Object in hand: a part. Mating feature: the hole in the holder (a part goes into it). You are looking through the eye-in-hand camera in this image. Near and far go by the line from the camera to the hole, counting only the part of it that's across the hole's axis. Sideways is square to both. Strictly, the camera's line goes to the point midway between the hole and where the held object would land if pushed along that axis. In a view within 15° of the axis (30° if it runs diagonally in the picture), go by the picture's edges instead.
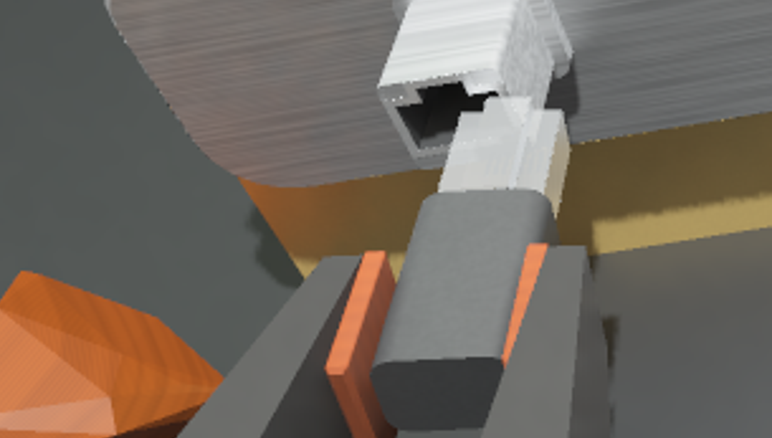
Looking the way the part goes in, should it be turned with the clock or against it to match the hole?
Against it

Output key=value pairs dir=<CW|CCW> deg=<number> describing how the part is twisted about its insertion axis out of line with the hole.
dir=CW deg=9

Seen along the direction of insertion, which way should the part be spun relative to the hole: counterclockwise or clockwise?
It should be spun counterclockwise.

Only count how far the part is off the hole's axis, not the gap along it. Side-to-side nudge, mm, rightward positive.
-7 mm
